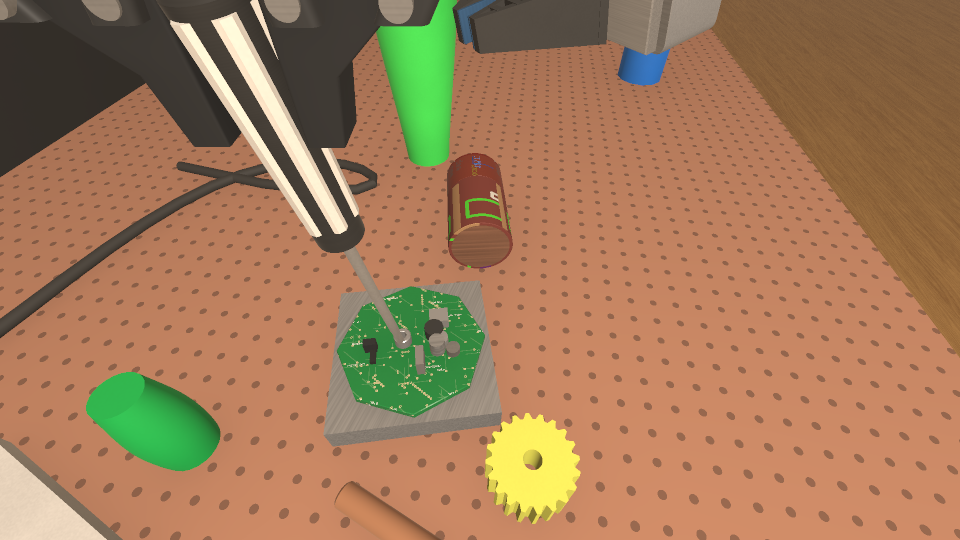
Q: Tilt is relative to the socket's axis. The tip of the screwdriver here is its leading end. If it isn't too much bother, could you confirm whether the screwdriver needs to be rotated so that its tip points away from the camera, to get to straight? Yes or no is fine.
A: No
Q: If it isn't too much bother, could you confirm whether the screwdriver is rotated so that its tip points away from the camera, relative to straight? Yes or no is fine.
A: Yes
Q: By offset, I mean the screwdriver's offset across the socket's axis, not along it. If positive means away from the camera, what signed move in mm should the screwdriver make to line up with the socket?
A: +4.3 mm
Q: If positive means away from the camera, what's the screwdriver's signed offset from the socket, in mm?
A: -4.3 mm
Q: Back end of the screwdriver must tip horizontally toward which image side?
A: Right
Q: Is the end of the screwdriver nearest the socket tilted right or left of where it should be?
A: right
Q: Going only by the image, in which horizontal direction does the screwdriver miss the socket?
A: Leftward
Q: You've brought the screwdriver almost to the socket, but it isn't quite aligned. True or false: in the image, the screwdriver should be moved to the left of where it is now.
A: False
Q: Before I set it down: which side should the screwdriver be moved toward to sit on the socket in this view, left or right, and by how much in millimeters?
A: Right, 1.1 millimeters
